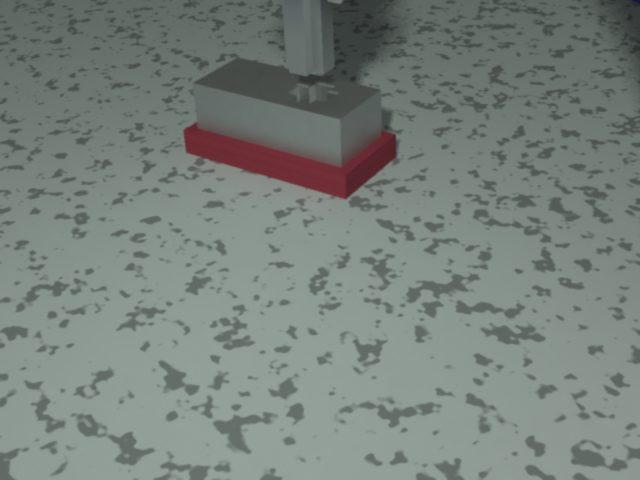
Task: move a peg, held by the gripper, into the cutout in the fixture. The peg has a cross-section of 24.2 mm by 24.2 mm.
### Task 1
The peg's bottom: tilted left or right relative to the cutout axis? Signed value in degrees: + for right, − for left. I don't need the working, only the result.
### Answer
+0.3
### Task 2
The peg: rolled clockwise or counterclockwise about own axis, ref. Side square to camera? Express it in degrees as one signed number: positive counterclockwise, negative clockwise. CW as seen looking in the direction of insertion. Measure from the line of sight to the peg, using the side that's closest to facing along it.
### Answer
-34.7
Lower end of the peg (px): [310, 66]
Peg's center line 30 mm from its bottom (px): [307, 13]
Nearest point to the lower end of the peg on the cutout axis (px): [310, 66]
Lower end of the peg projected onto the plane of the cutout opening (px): [311, 92]
